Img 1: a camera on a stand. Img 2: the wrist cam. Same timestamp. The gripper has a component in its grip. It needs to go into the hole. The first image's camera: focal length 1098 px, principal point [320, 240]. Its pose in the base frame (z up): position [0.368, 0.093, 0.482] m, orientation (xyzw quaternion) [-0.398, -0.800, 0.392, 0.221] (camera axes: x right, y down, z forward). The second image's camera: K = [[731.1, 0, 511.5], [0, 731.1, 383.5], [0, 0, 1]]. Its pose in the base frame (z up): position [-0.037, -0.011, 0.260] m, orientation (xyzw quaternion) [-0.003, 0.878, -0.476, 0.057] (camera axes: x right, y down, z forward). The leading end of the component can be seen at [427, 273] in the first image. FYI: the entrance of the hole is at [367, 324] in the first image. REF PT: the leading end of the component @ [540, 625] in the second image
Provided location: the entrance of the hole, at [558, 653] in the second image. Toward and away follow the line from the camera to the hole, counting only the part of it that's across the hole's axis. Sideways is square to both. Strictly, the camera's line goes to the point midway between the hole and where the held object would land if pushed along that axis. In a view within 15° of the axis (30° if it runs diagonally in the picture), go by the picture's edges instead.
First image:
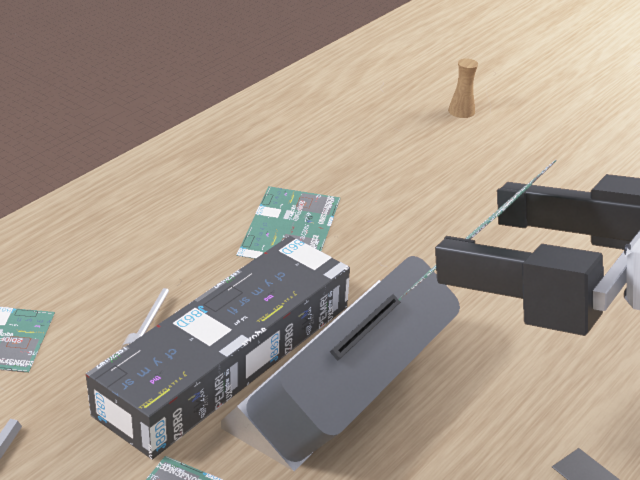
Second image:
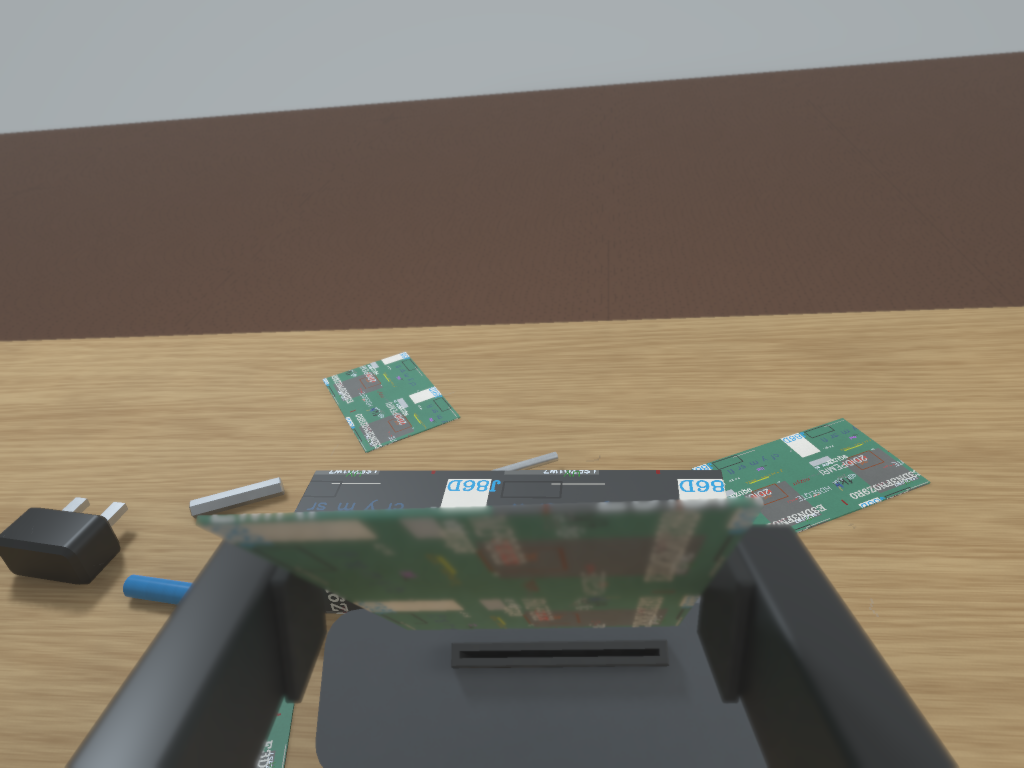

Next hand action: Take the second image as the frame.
It's lined up and straight, so guide it straight in.
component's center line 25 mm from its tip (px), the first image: [454, 249]
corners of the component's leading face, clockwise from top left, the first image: [399, 298], [452, 249], [453, 250], [400, 299]
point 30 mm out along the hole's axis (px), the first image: [396, 300]
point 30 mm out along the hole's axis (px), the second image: [550, 643]
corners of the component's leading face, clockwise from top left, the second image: [415, 625], [670, 621], [671, 626], [415, 630]
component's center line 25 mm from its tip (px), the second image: [529, 607]
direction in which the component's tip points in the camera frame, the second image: [0.12, 0.42, 0.90]
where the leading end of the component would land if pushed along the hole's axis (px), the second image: [558, 651]
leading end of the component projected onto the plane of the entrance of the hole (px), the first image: [367, 324]
